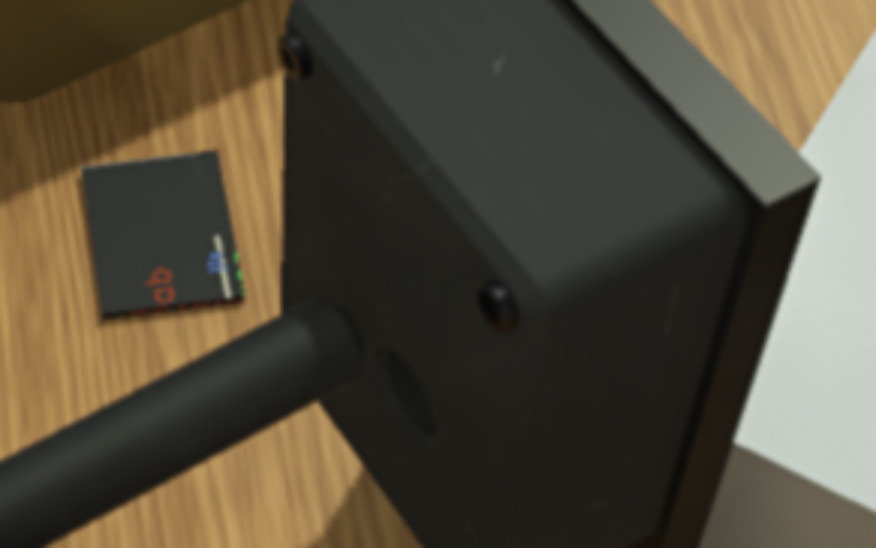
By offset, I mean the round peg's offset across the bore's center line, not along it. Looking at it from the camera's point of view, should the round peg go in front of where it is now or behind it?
behind
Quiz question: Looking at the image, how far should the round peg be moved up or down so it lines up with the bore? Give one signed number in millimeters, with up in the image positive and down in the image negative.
-10.2 mm
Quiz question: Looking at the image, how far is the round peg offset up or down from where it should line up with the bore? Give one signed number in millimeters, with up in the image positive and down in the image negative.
+10.2 mm
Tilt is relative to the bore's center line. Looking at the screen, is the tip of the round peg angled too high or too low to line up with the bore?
Too high
